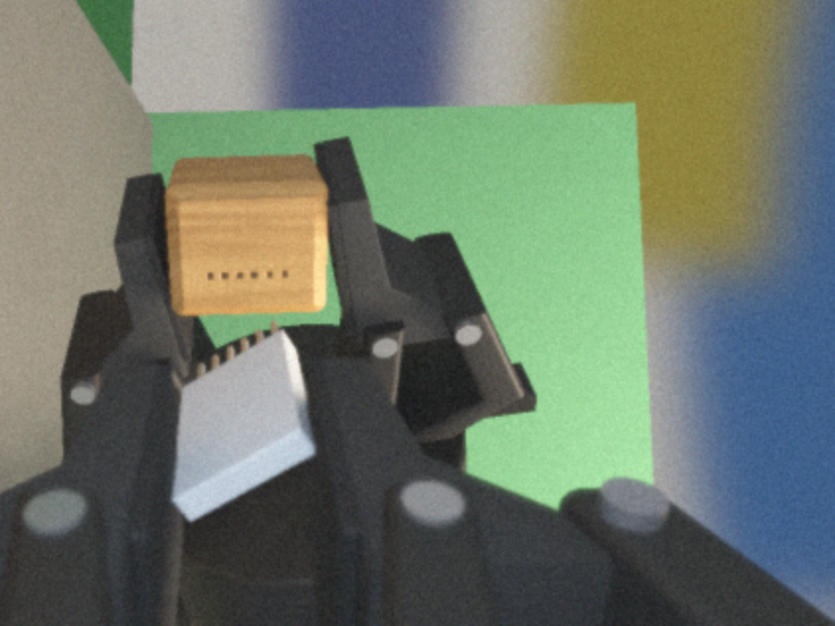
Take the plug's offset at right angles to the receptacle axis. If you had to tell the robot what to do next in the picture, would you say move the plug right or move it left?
I'd say move it right.
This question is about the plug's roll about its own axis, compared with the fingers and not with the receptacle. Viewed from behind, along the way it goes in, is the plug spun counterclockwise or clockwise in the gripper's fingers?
counterclockwise
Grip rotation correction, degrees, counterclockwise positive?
-31°
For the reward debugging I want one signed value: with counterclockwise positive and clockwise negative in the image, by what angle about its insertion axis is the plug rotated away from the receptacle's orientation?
31°
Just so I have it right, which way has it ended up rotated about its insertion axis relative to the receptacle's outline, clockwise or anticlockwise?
Anticlockwise
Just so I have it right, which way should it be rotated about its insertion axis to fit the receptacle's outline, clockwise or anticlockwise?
Clockwise
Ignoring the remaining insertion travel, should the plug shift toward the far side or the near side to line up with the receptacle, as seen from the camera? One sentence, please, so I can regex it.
It should shift toward the near side.
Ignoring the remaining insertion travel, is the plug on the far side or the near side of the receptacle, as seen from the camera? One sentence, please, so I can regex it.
It is on the far side.
